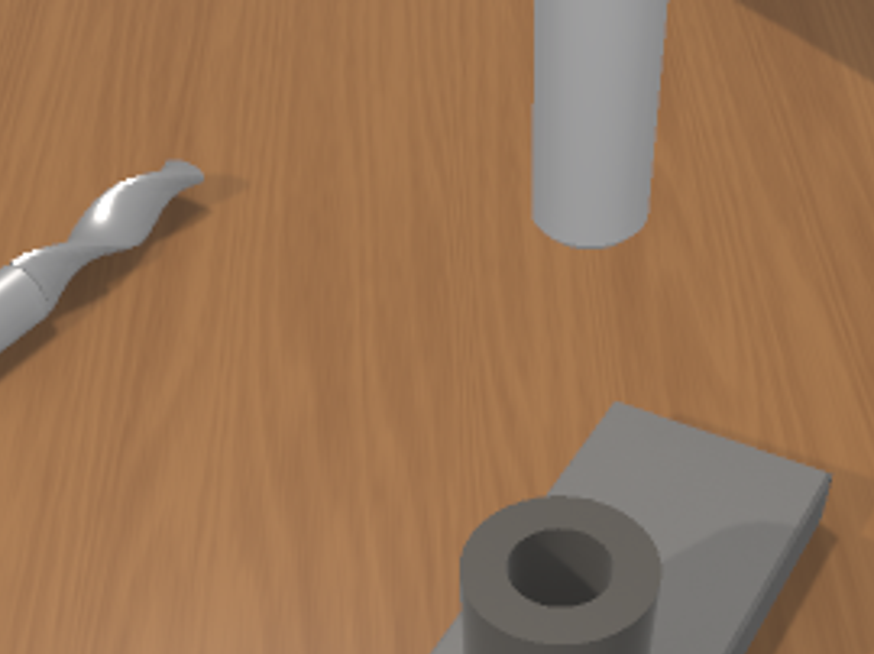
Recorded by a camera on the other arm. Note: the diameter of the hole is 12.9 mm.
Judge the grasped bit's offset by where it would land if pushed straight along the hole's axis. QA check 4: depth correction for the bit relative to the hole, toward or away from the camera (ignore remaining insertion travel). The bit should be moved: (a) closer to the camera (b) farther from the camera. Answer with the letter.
a
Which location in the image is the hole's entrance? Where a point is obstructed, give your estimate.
[560, 567]
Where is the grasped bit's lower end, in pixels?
[589, 221]
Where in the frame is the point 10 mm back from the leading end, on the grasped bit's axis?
[594, 119]
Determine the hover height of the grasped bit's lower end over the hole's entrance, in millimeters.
44
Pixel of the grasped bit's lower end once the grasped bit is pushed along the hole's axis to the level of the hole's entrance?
[571, 549]
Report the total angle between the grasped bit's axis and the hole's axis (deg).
0
